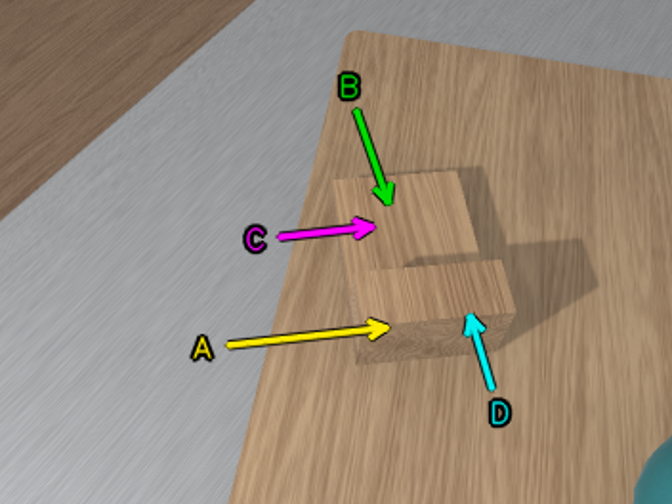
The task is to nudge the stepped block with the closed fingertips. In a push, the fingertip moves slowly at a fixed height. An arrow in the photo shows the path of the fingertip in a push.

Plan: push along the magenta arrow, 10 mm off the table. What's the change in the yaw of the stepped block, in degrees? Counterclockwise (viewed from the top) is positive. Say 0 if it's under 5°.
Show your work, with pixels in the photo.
The push goes from [280, 237] to [371, 226].
In the photo, it goes mostly right.
The center of mass is at [415, 275].
The push's line passes above the center of mass.
Pushing right, above the center of mass, turns it clockwise.
Answer: -22
